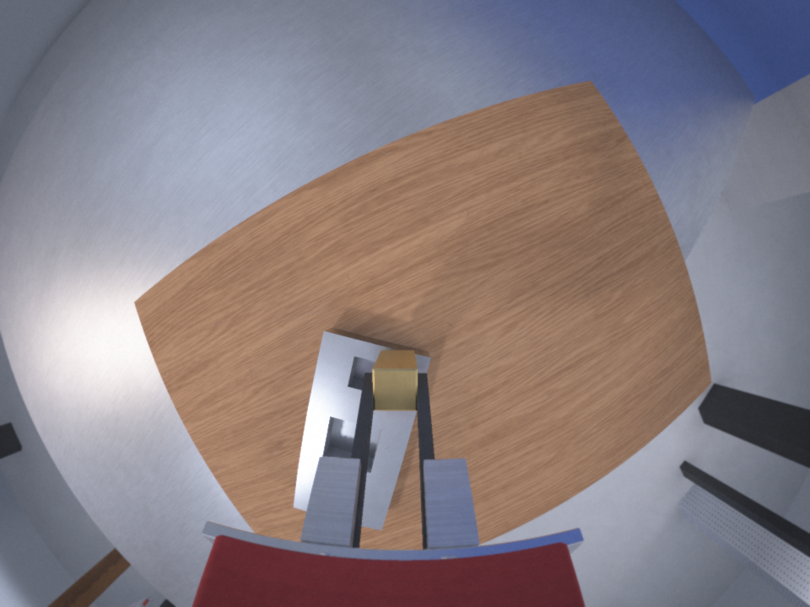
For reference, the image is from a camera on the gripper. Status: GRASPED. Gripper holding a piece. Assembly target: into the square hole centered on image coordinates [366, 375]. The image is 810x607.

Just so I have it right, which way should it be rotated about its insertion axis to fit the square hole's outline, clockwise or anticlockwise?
Clockwise

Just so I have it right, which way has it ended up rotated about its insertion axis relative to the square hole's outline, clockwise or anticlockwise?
Anticlockwise

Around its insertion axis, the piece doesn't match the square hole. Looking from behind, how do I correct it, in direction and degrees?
Clockwise by 14°

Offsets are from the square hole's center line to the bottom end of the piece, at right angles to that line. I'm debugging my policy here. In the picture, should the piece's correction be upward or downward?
Downward

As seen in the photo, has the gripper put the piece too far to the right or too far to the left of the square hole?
It has put it too far to the right.

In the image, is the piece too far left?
No
